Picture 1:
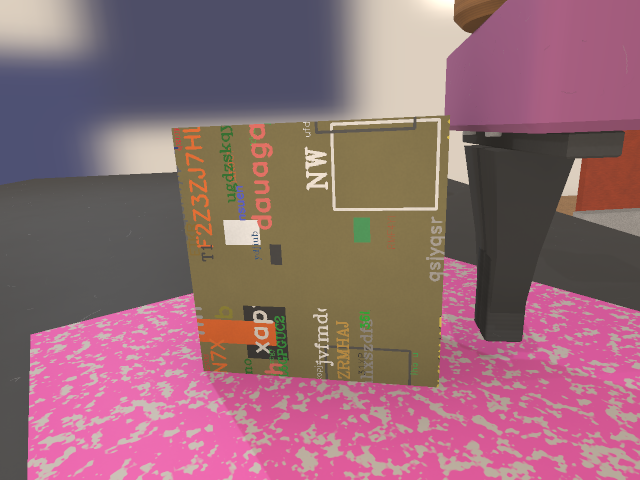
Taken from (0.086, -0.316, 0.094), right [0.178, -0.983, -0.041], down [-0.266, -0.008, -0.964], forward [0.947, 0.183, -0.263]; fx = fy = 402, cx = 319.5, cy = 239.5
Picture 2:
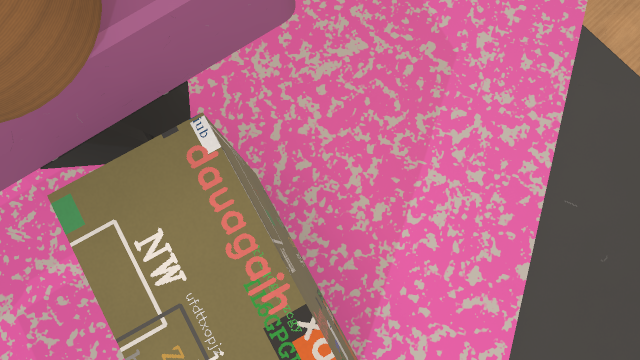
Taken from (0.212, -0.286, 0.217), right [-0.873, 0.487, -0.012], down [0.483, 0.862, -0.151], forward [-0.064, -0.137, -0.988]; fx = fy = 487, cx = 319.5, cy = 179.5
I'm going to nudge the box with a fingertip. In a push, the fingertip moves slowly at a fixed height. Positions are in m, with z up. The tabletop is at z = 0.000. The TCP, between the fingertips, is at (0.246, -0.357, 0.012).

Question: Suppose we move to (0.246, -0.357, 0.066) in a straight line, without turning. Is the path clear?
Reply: Yes
